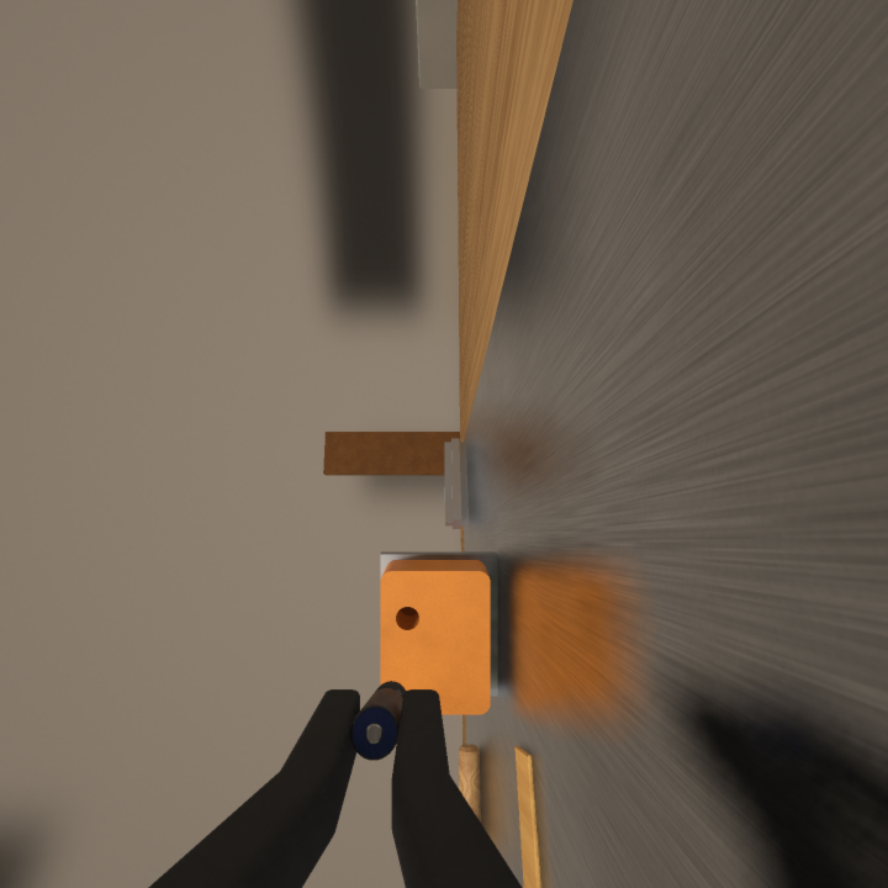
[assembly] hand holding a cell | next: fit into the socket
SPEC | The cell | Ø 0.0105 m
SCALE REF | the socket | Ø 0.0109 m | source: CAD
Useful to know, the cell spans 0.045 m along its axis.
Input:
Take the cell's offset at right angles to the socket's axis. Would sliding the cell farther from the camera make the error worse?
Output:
No
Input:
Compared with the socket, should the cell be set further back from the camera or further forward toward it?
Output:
Further back
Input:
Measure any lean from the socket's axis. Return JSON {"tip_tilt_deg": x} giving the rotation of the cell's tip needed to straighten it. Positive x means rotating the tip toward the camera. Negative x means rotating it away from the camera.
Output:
{"tip_tilt_deg": 20.6}
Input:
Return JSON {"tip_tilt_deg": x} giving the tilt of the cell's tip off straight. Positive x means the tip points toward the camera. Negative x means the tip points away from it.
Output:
{"tip_tilt_deg": -20.6}
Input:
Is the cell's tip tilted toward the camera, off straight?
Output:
No.
